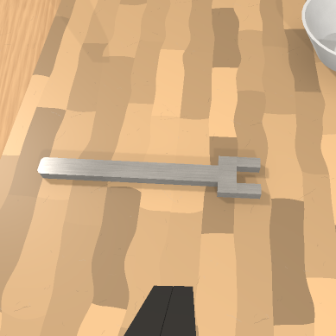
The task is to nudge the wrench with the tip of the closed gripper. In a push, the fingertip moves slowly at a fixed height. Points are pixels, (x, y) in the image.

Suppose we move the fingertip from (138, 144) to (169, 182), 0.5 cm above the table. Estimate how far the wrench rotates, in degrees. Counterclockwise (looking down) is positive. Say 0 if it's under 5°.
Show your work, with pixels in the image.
In the image, it goes mostly down.
The center of mass is at (160, 173).
The push's line passes through the center of mass.
Pushing down, through the center of mass, slides it with almost no turn.
Answer: 0
